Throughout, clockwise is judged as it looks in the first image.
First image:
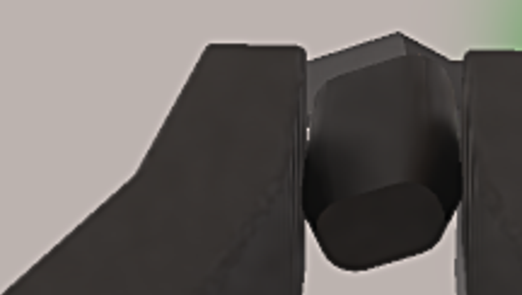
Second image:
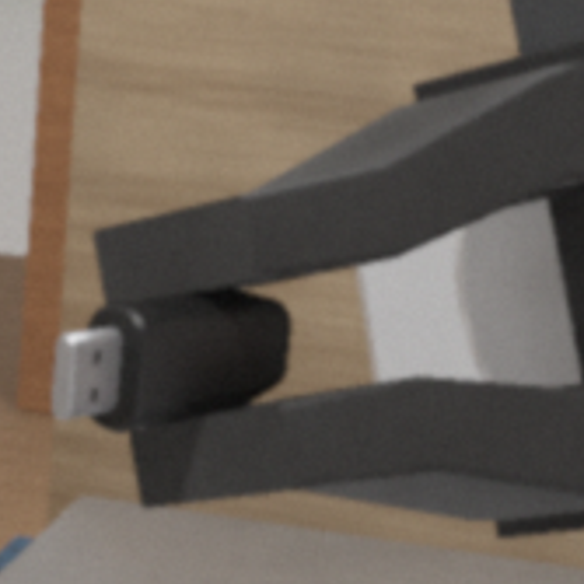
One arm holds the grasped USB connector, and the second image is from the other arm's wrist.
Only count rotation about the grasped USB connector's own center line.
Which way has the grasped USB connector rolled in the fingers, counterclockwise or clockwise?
counterclockwise
